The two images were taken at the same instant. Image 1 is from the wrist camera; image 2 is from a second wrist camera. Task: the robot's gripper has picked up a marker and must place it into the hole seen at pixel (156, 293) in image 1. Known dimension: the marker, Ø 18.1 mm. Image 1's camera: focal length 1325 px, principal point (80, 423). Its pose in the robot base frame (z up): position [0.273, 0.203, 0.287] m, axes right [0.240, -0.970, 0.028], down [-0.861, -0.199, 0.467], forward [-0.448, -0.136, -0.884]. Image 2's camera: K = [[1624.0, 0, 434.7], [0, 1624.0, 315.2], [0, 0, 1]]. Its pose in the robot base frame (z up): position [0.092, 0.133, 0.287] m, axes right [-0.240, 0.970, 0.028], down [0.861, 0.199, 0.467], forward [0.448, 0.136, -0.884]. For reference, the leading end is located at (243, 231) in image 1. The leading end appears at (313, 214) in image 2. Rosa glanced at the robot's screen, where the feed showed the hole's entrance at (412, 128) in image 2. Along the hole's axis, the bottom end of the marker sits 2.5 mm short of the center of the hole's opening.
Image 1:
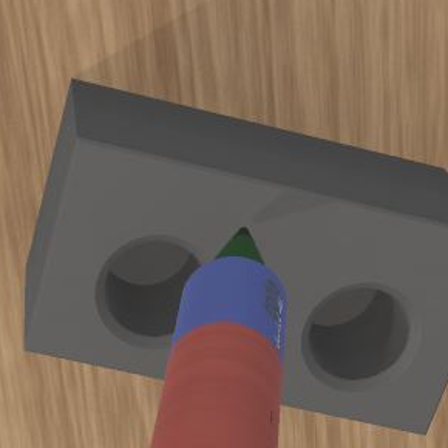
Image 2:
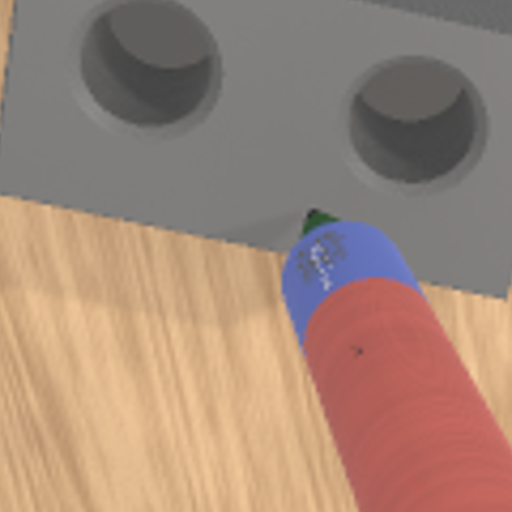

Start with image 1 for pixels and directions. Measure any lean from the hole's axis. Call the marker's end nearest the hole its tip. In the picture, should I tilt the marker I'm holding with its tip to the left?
Yes

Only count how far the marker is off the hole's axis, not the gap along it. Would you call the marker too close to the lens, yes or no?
Yes

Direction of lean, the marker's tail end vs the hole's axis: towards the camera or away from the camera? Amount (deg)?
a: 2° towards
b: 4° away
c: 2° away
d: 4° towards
c

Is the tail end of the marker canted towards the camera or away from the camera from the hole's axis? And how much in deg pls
away, 2°

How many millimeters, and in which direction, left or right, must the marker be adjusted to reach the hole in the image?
19.4 mm, left
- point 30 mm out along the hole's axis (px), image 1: (170, 358)
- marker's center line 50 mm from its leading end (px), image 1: (225, 363)
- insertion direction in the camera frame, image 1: [-0.03, -0.47, 0.88]
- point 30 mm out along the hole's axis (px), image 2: (415, 206)
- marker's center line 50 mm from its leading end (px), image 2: (368, 334)
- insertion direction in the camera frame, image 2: [-0.03, -0.47, 0.88]
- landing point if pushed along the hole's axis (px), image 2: (313, 208)
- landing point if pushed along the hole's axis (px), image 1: (242, 227)
